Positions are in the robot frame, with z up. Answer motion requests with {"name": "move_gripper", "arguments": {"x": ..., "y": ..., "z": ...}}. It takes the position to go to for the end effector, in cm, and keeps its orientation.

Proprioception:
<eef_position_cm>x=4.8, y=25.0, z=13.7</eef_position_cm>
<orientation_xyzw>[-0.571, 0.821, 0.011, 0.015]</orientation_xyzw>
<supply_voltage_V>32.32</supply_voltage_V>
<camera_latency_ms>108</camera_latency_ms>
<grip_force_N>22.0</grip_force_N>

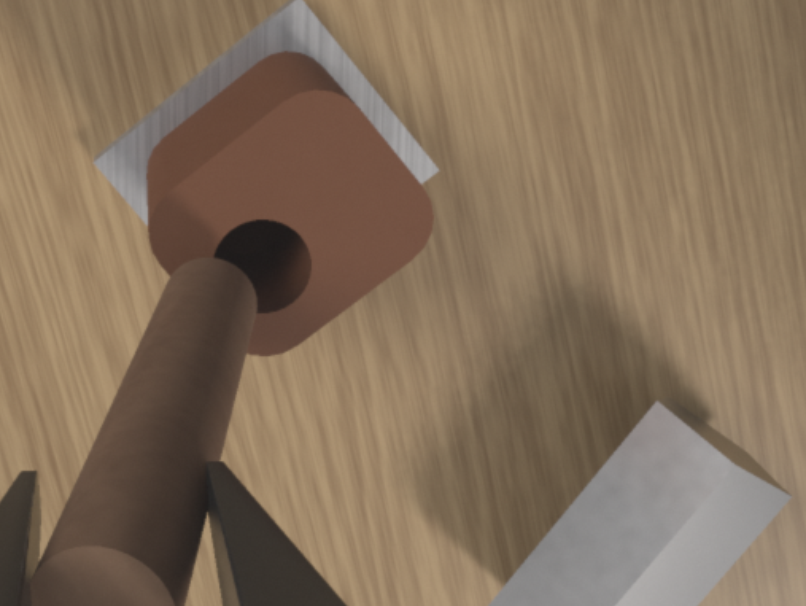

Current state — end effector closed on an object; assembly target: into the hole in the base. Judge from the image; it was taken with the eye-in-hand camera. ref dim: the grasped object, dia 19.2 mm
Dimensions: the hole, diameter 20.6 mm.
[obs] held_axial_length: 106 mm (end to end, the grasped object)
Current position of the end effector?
x=4.8, y=25.0, z=13.7
